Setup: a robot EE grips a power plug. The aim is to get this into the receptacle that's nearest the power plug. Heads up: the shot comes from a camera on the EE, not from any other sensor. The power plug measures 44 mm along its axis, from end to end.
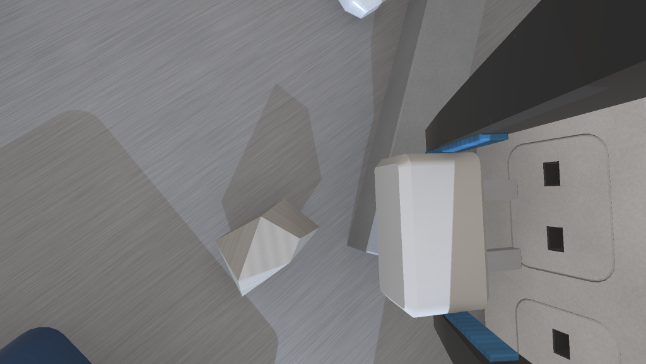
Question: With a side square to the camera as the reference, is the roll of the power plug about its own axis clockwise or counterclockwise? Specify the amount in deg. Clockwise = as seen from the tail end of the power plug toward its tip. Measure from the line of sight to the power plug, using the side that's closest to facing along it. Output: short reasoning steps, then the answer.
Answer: Across its tip, its midline runs from [513, 179] to [518, 267]
Square to the camera, that would run from [509, 179] to [522, 268]
So it's rolled about 8° clockwise
Answer: 8 deg clockwise

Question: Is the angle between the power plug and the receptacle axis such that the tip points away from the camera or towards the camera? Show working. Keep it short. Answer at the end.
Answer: If it were straight, the power plug would be seen about 44° from end-on
It's seen about 51° from end-on
Its tail end leans 51 - 44 = 7° away from the camera, so its tip points towards the camera
Answer: towards

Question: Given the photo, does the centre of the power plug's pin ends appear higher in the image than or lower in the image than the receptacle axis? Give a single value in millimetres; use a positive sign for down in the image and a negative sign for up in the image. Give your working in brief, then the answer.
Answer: Tip at [516, 223], receptacle at [553, 206]
Gap along the axis ≈ 17.1 mm
Pushed straight in, it lands at [555, 219]
Its miss has a component of 13.7 px down in the image
Scale that way ≈ 3.0 px/mm
Offset = 13.7 / 3.0 = 4.6 mm
Answer: 4.6

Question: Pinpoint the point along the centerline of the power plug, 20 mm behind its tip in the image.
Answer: [459, 227]

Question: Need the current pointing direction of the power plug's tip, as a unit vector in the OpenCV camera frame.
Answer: [0.98, -0.04, 0.20]

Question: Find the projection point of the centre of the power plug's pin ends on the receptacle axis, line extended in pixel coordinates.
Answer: [513, 209]
